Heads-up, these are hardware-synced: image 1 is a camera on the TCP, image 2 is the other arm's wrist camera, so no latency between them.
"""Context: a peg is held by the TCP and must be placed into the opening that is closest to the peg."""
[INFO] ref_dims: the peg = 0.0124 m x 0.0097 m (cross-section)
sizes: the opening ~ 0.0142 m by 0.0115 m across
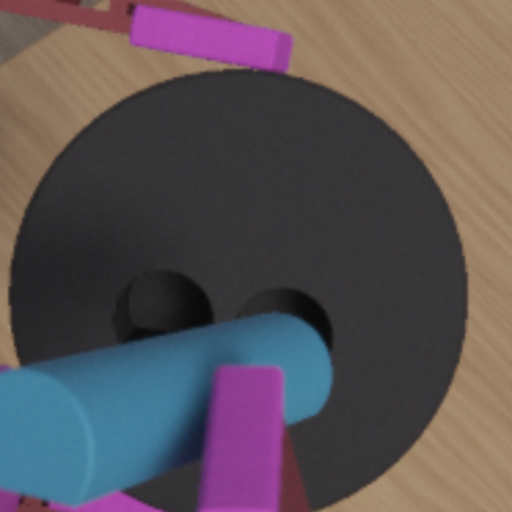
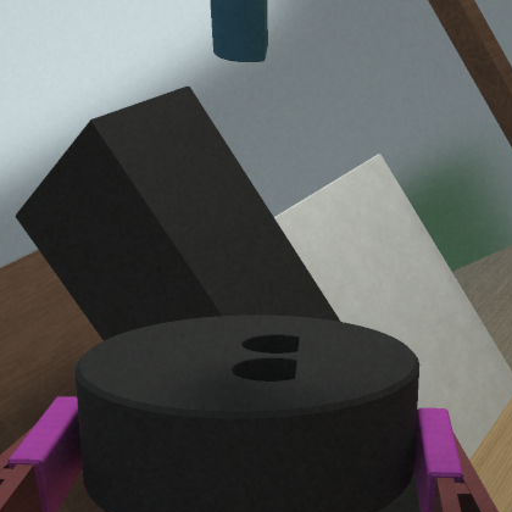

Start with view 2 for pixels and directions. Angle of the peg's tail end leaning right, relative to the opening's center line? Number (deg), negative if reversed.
-1

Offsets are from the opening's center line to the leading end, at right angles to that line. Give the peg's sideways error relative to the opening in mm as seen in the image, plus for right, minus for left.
-5.3 mm

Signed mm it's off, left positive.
5.3 mm

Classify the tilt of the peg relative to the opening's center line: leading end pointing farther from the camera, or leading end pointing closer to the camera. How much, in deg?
22° farther
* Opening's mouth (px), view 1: [282, 337]
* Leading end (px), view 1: [277, 371]
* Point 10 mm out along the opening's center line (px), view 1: [280, 349]
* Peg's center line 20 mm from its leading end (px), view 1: [192, 397]
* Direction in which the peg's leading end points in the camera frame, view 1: [0.37, -0.04, 0.93]
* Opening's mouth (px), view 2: [276, 343]
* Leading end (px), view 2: [247, 53]
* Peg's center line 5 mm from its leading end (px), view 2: [246, 24]
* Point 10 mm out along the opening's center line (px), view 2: [276, 295]
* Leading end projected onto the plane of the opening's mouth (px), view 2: [250, 342]
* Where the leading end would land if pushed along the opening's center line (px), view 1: [288, 300]

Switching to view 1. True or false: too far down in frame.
False

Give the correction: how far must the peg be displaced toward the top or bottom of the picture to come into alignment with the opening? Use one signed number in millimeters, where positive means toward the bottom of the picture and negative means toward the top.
+5.3 mm

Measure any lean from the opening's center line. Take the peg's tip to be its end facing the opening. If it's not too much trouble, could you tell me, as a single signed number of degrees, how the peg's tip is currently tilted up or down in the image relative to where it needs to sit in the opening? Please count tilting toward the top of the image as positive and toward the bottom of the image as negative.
-2°
